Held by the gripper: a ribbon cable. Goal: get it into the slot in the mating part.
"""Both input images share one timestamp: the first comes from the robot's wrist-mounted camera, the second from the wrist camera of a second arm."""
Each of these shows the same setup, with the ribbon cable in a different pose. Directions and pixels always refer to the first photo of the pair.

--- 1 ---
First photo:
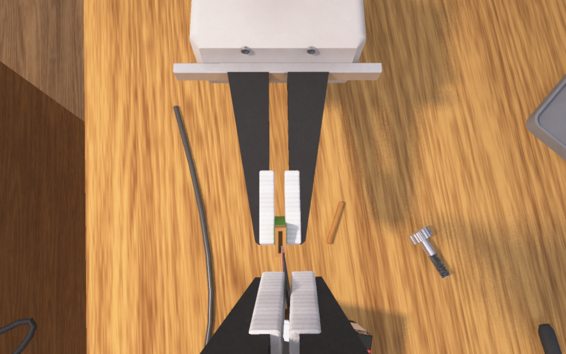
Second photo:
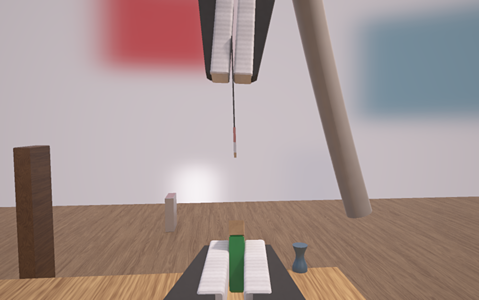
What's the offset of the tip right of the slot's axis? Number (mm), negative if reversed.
0.4
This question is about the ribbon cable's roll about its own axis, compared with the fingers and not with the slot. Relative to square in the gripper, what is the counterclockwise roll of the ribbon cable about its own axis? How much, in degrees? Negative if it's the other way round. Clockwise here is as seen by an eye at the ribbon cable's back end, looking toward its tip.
0
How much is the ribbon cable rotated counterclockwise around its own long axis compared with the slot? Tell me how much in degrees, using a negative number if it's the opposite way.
1
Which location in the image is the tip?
(282, 257)
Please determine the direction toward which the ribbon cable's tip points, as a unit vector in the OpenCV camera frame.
[-0.04, -0.08, 1.00]
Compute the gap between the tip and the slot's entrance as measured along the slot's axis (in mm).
25.5 mm

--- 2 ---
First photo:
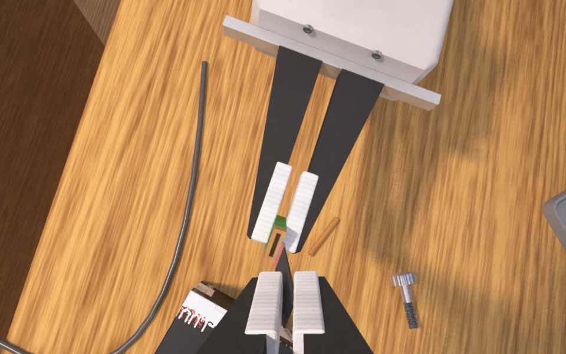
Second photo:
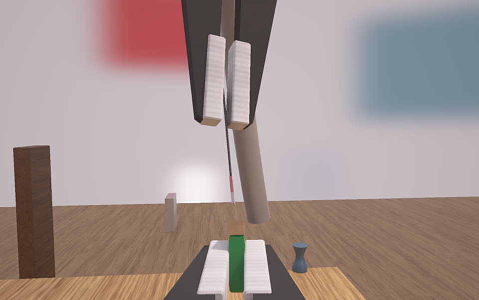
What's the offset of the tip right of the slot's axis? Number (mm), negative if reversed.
1.4
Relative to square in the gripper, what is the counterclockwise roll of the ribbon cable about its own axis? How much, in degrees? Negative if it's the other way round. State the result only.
-22
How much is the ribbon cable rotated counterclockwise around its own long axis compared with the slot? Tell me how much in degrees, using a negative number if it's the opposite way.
0
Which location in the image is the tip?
(278, 249)
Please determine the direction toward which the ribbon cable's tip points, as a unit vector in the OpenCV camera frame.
[-0.08, -0.19, 0.98]
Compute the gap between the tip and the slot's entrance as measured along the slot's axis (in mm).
6.3 mm

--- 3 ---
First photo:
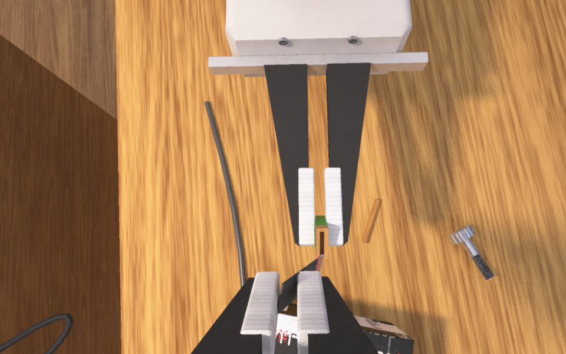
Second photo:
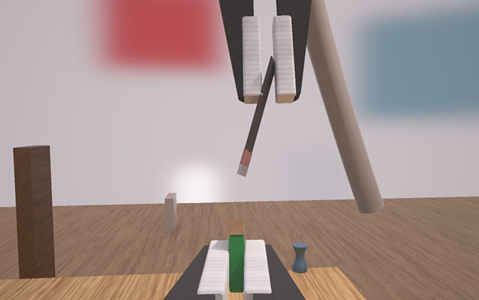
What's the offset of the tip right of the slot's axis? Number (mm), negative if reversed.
-2.4
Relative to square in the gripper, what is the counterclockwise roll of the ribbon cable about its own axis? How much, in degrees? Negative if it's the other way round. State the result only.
-16
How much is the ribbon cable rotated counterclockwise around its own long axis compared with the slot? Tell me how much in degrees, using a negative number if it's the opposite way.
-14
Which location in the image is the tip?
(320, 266)
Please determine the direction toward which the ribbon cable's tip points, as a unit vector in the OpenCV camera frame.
[0.33, 0.01, 0.94]
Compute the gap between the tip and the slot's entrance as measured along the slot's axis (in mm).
18.4 mm

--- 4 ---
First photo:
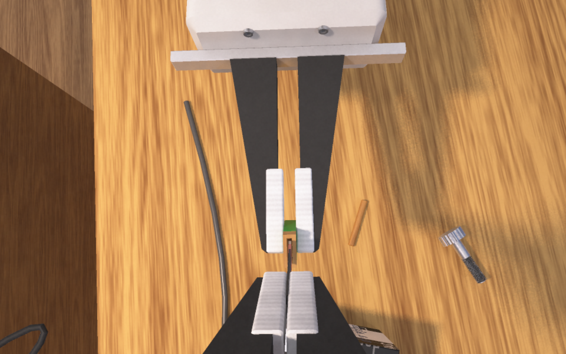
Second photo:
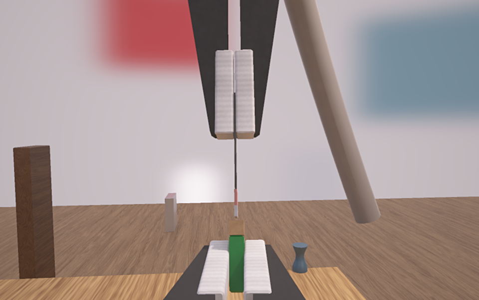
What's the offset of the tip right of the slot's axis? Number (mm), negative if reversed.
0.2
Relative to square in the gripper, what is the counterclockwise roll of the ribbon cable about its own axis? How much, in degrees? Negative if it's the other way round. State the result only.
0
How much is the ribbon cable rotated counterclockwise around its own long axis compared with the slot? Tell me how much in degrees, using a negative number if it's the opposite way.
0
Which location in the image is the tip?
(290, 252)
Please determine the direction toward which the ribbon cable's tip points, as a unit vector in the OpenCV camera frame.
[0.04, -0.15, 0.99]
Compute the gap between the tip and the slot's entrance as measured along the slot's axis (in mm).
1.6 mm
